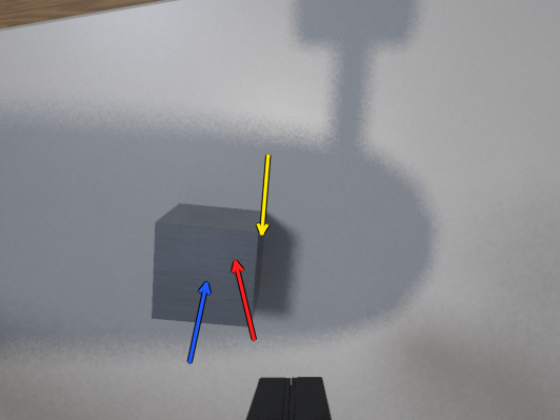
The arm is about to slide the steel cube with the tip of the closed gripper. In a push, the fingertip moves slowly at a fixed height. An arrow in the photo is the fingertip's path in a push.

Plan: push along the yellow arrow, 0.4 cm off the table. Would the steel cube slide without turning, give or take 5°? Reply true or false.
false
